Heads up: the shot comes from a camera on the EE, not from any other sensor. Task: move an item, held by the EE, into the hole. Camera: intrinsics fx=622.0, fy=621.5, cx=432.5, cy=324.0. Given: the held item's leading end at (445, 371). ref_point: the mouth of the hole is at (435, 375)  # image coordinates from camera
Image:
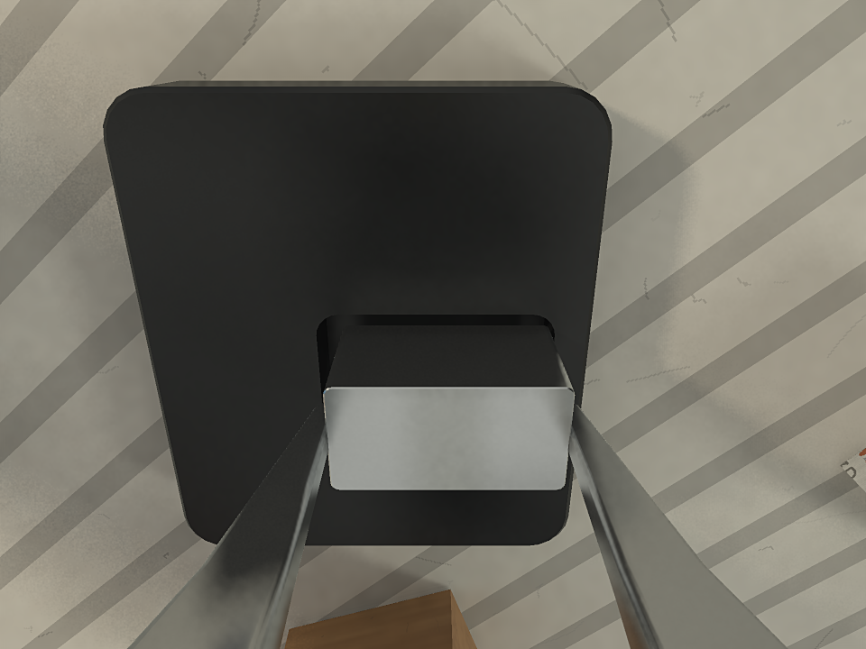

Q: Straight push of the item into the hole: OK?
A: Yes. It's lined up and straight, so push it straight in.
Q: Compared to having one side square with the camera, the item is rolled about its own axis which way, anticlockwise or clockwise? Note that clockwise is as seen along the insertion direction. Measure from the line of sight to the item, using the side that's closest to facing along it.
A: clockwise
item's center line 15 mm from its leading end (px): (447, 408)
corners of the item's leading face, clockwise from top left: (342, 324), (550, 324), (542, 414), (348, 414)
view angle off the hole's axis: 29°
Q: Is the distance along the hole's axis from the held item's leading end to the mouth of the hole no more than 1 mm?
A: yes
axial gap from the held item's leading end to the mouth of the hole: 0 mm
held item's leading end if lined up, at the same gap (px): (435, 375)
